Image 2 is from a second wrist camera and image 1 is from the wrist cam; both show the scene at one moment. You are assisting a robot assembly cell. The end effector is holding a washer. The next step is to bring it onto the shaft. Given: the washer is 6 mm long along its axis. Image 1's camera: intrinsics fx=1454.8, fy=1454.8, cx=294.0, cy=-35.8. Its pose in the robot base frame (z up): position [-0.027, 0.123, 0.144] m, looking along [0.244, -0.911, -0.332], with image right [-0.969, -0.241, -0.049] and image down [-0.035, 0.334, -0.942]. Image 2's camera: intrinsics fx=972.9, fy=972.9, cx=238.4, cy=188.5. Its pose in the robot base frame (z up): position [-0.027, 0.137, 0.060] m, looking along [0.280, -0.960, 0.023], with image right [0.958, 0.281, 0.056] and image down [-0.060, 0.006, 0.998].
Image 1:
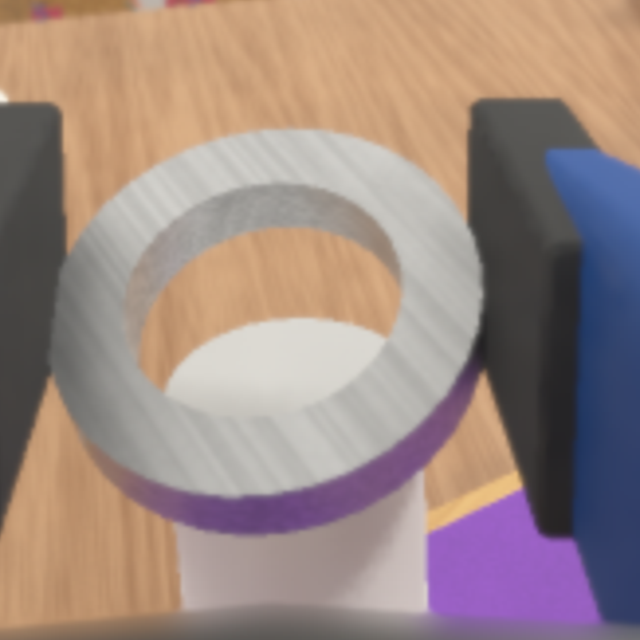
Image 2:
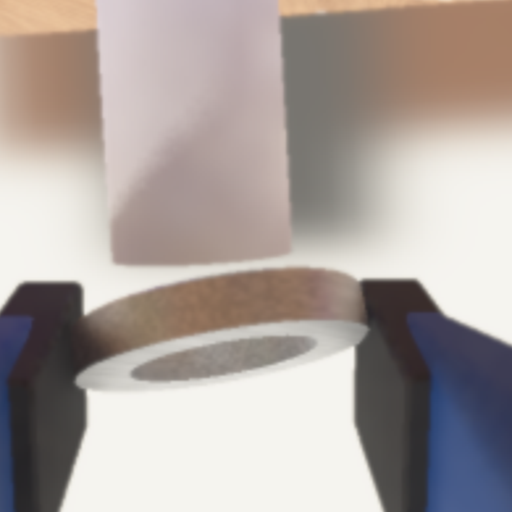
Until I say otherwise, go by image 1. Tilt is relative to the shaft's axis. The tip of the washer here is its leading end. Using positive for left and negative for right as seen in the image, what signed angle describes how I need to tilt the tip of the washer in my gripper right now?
7°

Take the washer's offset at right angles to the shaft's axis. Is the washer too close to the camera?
Yes.

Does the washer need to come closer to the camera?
No.

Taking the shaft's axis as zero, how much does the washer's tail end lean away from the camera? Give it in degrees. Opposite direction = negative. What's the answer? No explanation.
-21
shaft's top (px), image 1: [293, 391]
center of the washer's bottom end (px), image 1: [273, 335]
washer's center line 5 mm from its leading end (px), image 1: [263, 298]
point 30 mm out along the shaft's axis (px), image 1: [273, 60]
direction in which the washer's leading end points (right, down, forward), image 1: [0.15, 0.75, 0.64]
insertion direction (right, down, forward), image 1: [0.05, 0.94, 0.33]
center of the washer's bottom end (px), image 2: [216, 311]
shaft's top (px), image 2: [202, 256]
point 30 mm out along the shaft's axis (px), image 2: [216, 504]
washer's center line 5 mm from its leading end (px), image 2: [223, 352]
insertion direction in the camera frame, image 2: [-0.06, -1.00, -0.02]
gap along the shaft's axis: 6.5 mm
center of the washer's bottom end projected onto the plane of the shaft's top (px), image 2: [213, 256]
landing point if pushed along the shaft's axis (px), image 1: [277, 402]

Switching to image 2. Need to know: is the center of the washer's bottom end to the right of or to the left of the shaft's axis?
right
